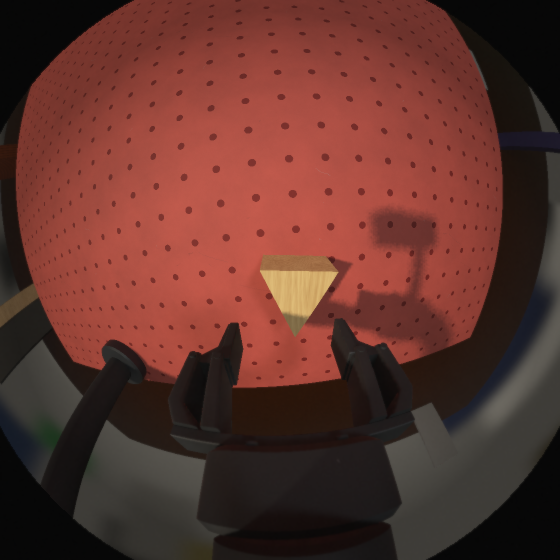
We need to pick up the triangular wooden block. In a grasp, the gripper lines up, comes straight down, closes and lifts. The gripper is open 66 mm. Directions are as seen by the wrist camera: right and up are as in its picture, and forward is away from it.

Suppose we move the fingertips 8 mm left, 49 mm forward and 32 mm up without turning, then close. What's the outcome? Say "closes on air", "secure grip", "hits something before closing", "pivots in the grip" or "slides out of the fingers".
hits something before closing
